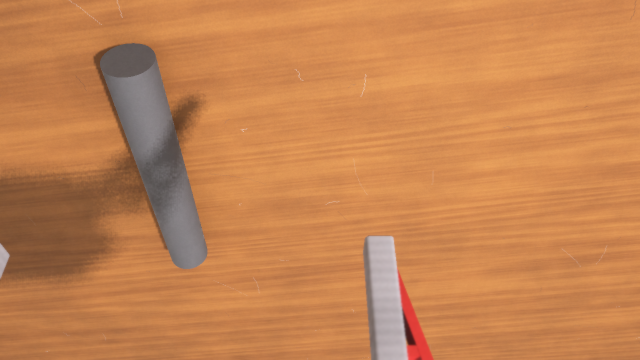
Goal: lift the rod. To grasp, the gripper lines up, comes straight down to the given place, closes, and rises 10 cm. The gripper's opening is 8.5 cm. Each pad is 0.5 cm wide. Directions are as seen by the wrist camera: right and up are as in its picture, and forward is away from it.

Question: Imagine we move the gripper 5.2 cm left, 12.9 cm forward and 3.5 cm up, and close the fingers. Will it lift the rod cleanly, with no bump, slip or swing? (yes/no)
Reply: no
